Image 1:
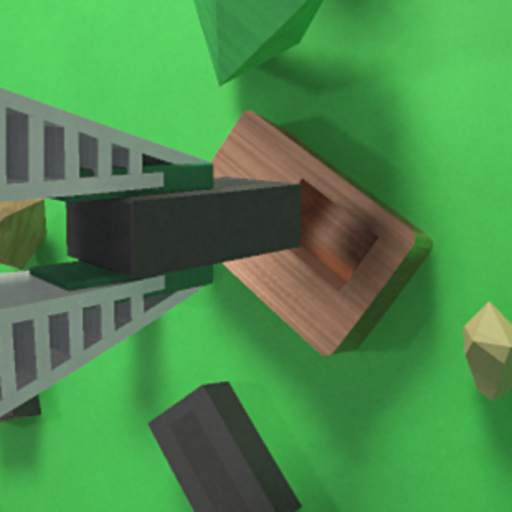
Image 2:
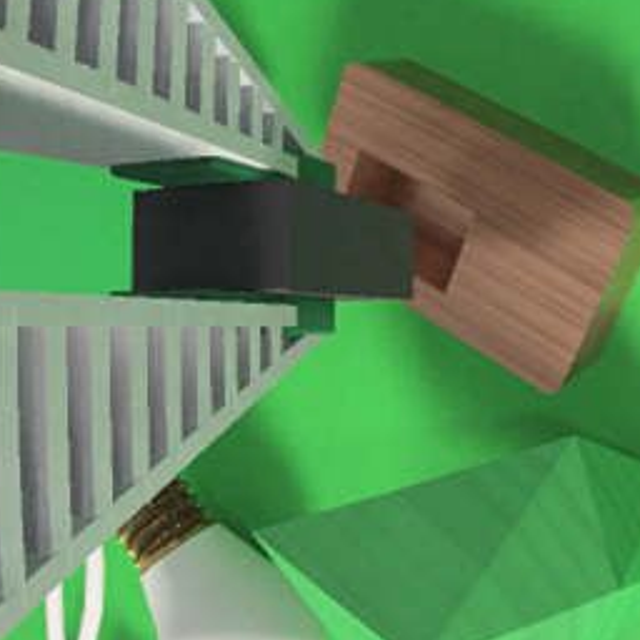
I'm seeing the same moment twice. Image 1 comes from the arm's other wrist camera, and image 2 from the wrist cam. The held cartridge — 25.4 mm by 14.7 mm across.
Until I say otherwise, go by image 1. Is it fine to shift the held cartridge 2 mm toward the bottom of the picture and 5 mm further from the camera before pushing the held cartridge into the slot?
No. That move goes the wrong way. Tilt the held cartridge's rear end 16 deg toward the top of the picture and 12 deg nearer to the camera, pivoting on its leading end. Roll it 29 deg clockwise, as seen from its rear end. Shift the held cartridge 2 mm toward the bottom of the picture and 5 mm nearer to the camera. Then guide it straight in.
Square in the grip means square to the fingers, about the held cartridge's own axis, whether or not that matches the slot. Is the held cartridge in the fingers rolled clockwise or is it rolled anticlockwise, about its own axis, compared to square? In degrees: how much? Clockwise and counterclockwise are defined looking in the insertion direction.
0 deg
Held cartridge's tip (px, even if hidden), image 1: (262, 210)
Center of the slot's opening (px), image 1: (320, 233)
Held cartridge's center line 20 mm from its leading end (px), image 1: (200, 218)
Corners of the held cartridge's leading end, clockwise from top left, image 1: (228, 178), (300, 185), (300, 244), (228, 231)
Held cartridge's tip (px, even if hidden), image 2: (347, 258)
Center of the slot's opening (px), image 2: (401, 220)
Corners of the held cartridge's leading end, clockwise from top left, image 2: (286, 222), (412, 217), (412, 297), (285, 299)
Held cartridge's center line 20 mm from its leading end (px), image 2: (296, 251)
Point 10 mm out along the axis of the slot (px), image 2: (372, 229)
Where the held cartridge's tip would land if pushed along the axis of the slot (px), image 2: (423, 233)
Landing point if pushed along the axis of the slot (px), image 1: (306, 222)
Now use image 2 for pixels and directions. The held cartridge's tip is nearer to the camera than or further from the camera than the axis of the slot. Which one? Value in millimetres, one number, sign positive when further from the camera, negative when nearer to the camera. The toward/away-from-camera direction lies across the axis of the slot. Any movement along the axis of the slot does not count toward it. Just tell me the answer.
-4
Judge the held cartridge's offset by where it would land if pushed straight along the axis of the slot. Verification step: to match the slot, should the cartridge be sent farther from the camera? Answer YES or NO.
YES
